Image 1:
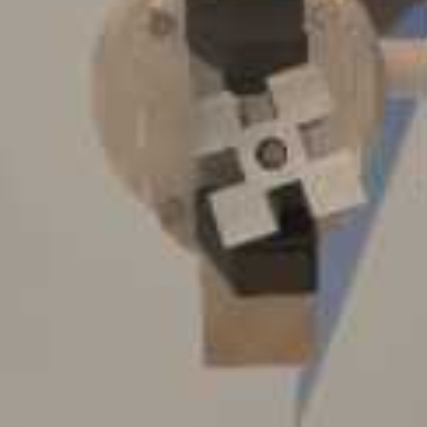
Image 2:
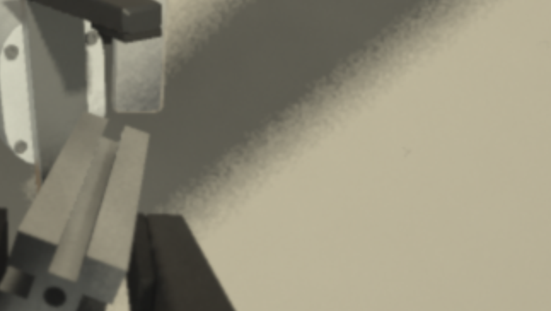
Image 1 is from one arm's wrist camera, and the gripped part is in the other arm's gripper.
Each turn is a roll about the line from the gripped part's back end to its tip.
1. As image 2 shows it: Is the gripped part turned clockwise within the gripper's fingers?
Yes
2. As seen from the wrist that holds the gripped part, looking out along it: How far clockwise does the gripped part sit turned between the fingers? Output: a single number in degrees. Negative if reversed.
16
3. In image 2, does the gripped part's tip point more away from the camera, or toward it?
Away
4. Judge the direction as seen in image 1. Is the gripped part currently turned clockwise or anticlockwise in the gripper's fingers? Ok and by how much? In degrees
16 degrees anticlockwise
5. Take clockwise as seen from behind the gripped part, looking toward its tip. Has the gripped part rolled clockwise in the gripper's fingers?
Yes
